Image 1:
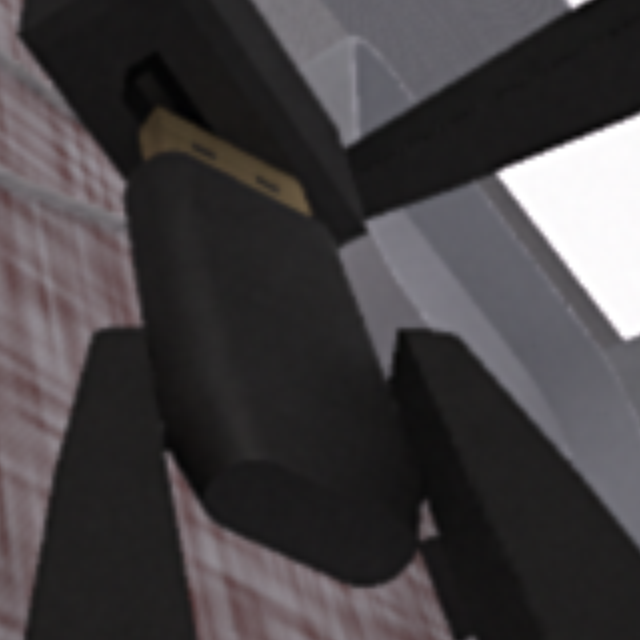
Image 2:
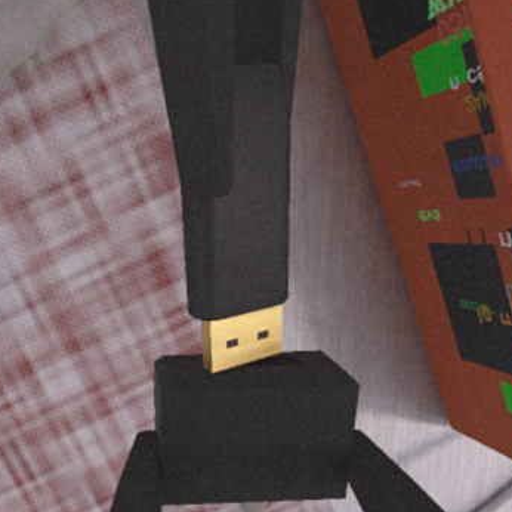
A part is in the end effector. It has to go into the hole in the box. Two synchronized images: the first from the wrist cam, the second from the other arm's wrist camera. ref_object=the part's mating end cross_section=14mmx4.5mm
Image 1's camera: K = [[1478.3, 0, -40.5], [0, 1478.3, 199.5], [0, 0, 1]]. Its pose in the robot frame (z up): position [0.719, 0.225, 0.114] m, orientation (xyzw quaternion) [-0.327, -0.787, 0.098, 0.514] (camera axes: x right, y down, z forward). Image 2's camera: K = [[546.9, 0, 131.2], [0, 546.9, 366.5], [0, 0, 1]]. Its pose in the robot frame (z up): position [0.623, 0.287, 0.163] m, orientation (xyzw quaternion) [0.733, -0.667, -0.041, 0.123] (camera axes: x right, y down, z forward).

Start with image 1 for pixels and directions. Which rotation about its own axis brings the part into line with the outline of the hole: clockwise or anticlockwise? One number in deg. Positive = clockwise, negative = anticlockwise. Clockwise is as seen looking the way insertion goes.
24.5
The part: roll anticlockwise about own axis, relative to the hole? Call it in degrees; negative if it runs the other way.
24.5
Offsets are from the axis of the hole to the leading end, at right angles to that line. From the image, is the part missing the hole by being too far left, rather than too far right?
No
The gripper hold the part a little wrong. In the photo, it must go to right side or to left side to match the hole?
Left side
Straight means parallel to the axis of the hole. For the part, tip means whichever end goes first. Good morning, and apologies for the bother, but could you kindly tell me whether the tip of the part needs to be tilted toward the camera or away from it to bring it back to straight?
Away
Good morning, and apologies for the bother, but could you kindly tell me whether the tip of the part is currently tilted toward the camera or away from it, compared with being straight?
Toward
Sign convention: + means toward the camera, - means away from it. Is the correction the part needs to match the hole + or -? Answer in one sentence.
The correction is +.
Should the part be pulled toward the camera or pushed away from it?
pulled
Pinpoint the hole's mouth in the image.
[178, 131]
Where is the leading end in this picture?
[212, 164]
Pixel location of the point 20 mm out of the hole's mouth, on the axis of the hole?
[187, 252]
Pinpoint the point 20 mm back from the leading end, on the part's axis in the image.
[249, 297]
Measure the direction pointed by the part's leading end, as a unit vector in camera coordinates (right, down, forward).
[0.02, -0.50, 0.87]
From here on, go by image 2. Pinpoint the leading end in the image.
[239, 359]
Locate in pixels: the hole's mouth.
[260, 361]
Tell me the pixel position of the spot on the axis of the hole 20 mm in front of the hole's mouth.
[267, 242]
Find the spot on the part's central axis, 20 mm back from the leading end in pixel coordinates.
[237, 239]
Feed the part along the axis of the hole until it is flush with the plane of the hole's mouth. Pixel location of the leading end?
[239, 363]
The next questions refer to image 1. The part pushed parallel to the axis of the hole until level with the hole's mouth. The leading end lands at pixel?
[212, 160]
